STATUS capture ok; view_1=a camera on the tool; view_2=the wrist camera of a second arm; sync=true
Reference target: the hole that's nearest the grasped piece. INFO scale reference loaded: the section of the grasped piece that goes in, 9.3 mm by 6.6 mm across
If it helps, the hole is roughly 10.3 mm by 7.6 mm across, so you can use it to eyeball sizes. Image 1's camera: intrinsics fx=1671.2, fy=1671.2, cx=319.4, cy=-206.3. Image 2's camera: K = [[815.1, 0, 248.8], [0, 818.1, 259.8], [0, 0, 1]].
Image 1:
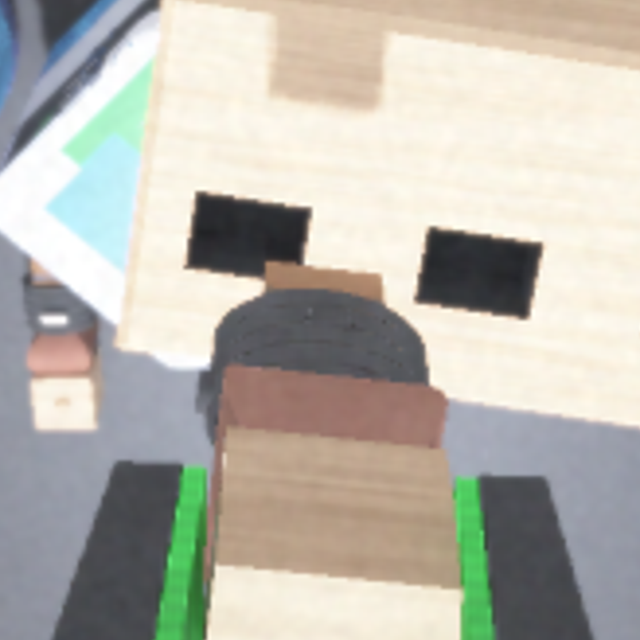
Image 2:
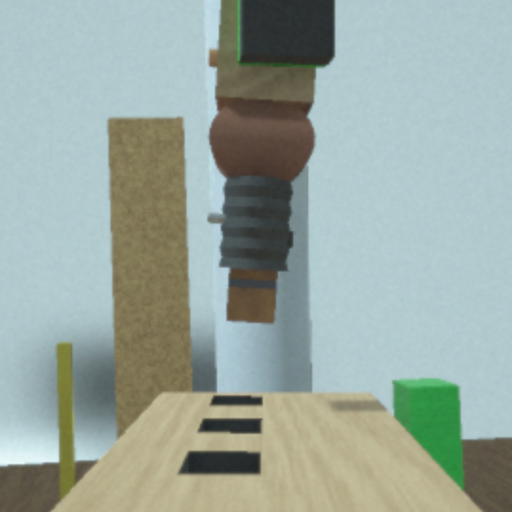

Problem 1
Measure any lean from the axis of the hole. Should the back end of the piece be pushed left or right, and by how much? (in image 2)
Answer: Left, 4°

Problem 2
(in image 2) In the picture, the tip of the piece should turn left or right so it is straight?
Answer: right

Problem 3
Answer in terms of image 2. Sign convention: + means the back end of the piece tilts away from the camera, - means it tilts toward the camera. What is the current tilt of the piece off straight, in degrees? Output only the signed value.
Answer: -2

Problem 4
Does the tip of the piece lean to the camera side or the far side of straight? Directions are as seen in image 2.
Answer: It leans to the far side, by 2°.

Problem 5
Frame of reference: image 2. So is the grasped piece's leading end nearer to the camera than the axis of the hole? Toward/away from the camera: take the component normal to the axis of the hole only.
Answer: Yes

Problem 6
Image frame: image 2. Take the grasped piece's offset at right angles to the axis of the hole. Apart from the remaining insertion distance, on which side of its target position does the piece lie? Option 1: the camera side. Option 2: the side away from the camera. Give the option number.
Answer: 1

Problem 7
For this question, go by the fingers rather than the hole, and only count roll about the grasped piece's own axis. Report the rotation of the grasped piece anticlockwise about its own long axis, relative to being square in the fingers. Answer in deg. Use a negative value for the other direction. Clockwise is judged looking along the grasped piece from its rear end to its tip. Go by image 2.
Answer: -6
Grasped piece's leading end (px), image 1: (319, 303)
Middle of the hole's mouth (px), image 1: (248, 238)
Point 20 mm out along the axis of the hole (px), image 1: (230, 370)
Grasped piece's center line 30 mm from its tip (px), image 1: (323, 536)
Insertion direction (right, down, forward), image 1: [0.03, -0.24, 0.97]
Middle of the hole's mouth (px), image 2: (237, 400)
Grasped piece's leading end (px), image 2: (249, 320)
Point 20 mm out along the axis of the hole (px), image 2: (237, 265)
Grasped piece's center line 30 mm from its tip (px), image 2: (263, 106)
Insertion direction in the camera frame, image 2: [0.00, 1.00, -0.02]
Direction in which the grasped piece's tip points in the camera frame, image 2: [-0.06, 1.00, 0.00]
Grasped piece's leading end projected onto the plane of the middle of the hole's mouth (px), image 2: (249, 407)
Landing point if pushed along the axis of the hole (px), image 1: (322, 228)

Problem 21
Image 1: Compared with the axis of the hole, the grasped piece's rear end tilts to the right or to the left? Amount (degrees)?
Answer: Right, 2°

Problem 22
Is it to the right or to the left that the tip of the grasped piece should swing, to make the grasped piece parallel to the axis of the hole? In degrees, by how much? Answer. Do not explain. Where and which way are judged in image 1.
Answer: Right, 2°
